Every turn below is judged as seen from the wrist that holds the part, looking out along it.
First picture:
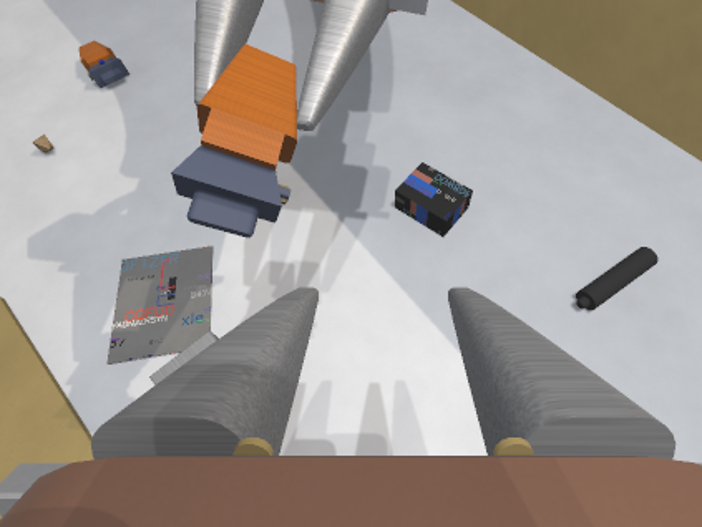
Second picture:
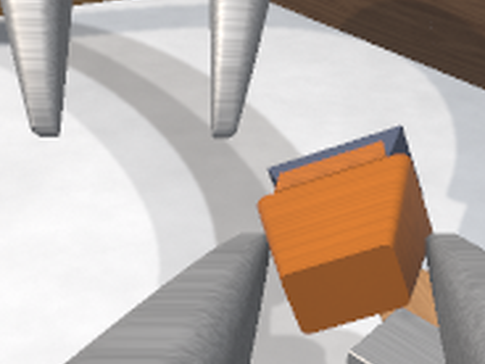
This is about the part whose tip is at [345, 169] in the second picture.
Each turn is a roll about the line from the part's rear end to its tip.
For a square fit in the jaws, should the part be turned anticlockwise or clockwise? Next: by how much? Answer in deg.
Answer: Clockwise, 18°
